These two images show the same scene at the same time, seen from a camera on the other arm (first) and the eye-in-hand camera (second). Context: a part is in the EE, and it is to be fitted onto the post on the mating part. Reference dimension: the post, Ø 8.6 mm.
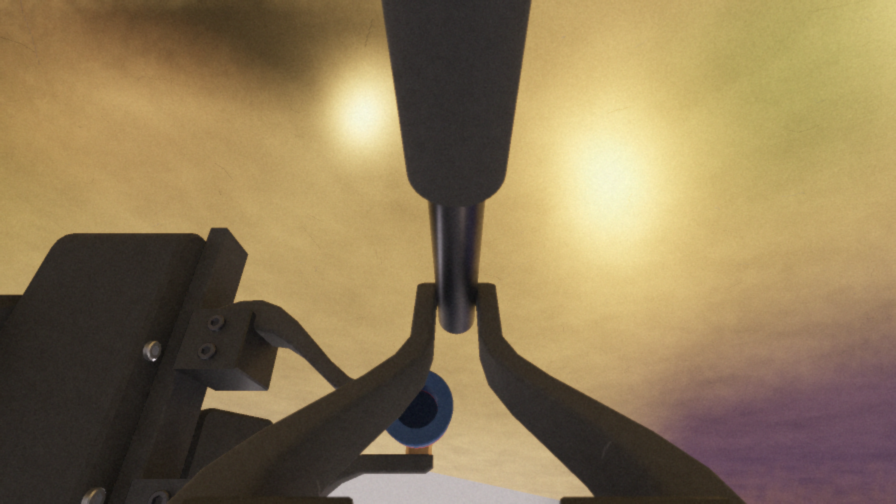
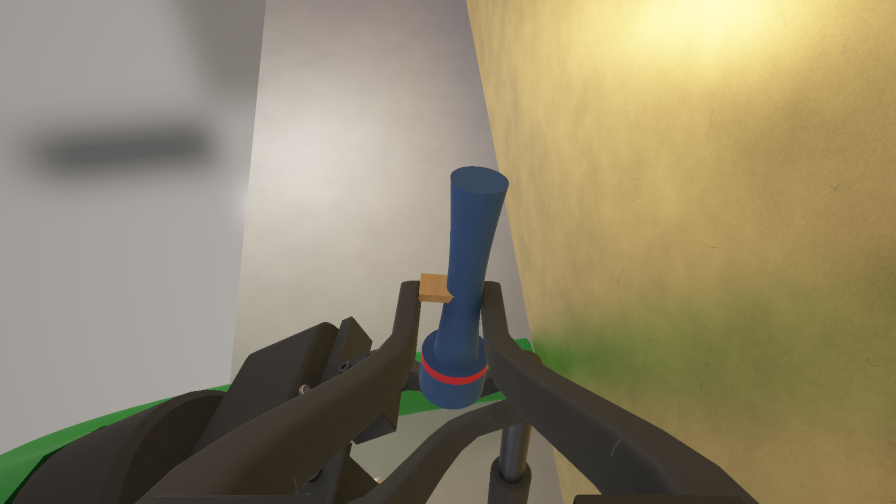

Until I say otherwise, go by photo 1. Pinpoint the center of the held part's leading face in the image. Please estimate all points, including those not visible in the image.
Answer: (416, 405)

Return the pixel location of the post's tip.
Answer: (456, 317)

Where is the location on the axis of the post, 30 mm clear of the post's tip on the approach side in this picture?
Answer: (456, 357)

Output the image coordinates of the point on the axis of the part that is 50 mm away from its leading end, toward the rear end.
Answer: (421, 426)

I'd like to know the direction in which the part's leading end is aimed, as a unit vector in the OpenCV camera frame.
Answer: [0.05, -0.45, -0.89]

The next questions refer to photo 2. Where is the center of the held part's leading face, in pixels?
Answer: (451, 382)

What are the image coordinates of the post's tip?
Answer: (525, 361)

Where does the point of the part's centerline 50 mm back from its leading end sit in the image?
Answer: (476, 202)

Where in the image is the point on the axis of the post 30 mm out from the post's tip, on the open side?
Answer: (538, 266)

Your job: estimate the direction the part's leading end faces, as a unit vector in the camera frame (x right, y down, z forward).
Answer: [-0.10, 0.83, 0.56]

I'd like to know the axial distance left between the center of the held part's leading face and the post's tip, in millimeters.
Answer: 1 mm

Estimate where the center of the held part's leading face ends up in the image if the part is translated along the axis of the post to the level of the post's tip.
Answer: (451, 386)

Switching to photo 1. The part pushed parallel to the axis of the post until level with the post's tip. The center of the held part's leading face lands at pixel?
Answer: (416, 404)

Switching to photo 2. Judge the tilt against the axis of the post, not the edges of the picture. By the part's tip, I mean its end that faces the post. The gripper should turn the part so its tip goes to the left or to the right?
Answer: So the tip goes to the right.

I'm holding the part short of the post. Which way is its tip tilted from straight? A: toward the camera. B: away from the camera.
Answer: B

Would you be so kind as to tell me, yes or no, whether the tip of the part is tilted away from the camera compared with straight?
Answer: Yes

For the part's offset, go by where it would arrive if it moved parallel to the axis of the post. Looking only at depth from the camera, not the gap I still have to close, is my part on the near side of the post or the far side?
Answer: It's on the near side.

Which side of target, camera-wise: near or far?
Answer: Near.

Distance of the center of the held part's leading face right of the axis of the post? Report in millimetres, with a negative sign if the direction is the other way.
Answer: -19
